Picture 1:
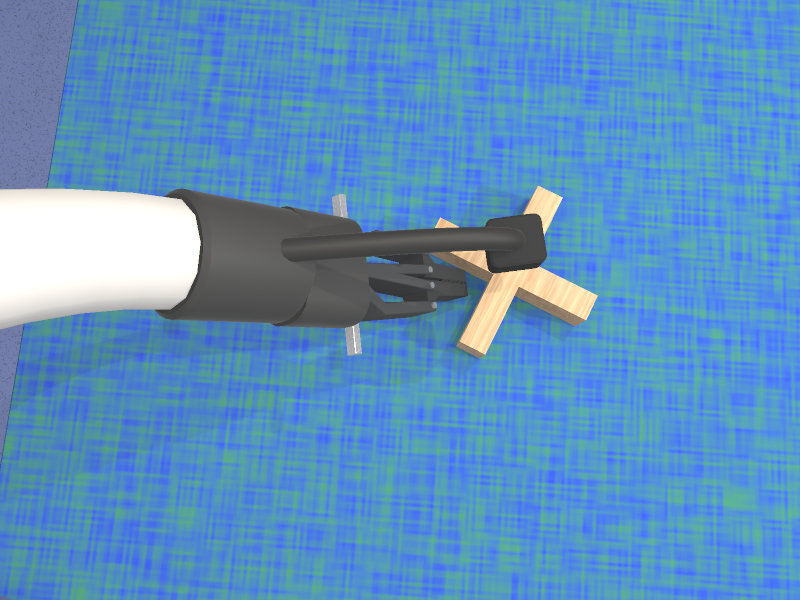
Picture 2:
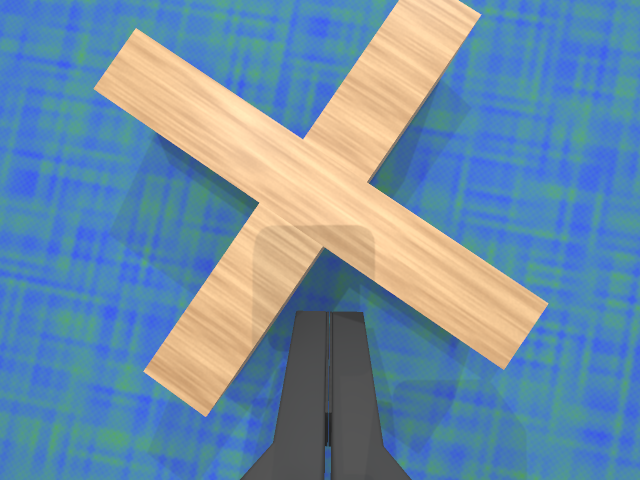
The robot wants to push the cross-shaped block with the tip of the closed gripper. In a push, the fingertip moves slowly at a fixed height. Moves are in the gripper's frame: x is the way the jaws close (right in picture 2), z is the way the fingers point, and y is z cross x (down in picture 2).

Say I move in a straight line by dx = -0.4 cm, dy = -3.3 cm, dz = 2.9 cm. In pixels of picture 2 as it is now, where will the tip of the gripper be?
(319, 202)

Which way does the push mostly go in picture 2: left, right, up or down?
up

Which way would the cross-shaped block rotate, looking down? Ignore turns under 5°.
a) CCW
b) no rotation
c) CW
b

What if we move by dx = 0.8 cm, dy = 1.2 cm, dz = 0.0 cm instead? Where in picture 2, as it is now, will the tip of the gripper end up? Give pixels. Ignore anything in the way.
(350, 353)

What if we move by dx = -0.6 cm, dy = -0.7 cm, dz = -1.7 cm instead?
(308, 369)
